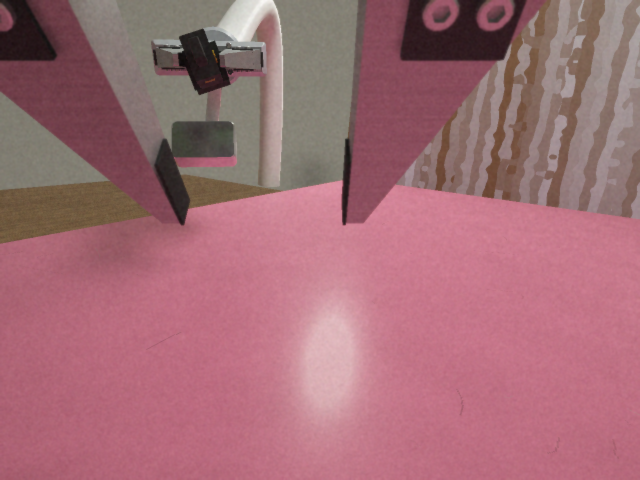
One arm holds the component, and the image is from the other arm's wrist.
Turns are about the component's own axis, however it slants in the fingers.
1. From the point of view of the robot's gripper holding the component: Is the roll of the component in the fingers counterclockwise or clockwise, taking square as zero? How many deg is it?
clockwise, 19°
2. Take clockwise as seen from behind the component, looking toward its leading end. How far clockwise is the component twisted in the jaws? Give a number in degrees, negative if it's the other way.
19
